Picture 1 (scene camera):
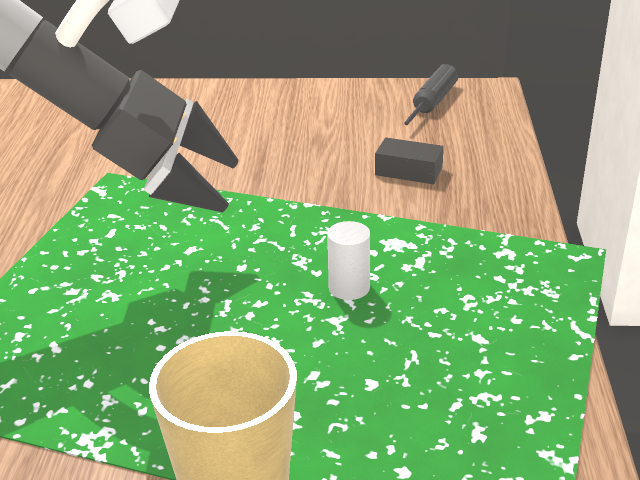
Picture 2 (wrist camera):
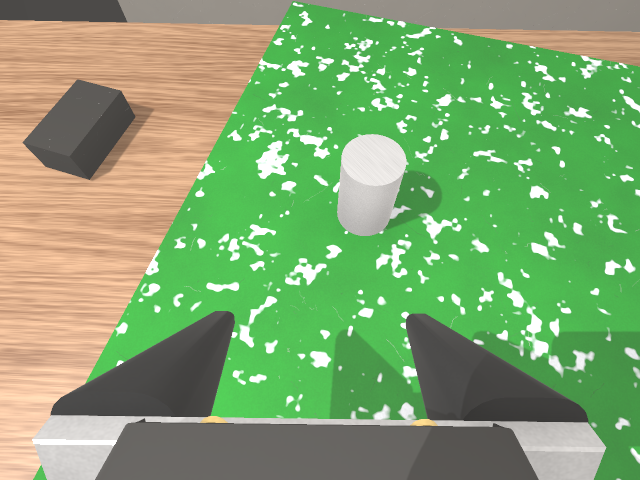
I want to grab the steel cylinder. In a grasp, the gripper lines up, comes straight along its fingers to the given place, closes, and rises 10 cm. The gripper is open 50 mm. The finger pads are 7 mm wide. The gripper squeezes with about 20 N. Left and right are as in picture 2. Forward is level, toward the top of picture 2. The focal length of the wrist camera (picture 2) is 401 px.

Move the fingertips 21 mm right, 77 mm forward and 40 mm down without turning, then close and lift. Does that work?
Yes

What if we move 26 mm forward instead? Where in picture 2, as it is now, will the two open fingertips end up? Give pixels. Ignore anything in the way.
(242, 240) and (397, 242)

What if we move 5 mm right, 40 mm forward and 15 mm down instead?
(266, 226) and (401, 227)

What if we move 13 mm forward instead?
(238, 277) and (401, 279)

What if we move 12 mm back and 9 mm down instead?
(236, 368) and (403, 371)
